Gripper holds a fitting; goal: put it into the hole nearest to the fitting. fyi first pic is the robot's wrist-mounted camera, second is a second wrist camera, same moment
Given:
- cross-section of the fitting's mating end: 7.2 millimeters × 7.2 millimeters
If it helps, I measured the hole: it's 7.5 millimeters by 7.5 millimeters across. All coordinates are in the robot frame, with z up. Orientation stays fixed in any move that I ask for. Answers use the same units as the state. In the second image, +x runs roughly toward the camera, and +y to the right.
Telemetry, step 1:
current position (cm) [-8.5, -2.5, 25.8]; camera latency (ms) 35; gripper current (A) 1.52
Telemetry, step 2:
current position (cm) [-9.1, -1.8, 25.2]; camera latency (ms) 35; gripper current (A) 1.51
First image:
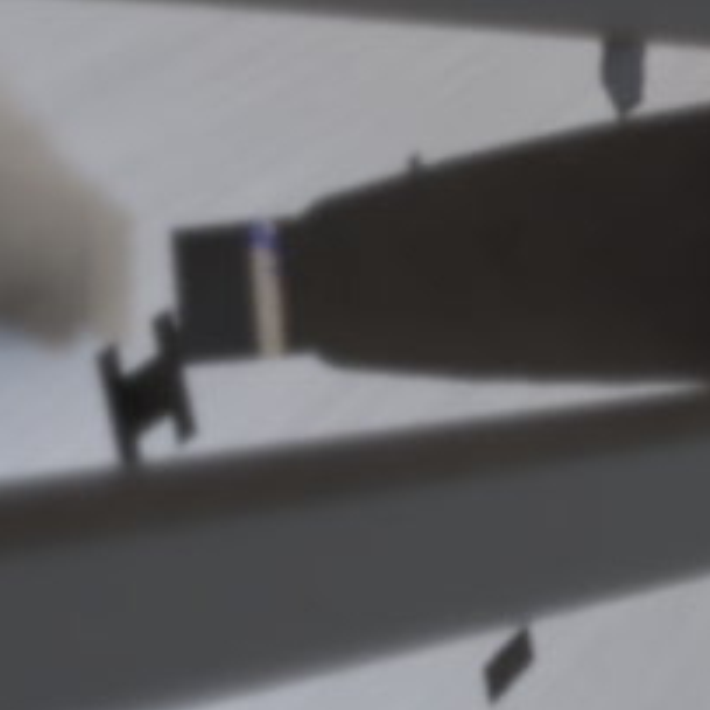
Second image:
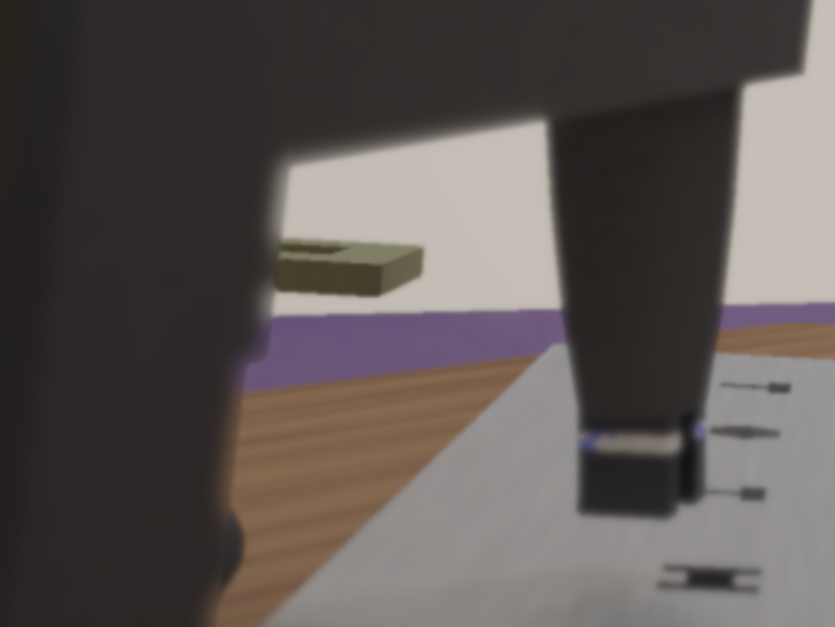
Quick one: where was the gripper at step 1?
[-8.5, -2.5, 25.8]

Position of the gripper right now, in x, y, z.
[-9.1, -1.8, 25.2]
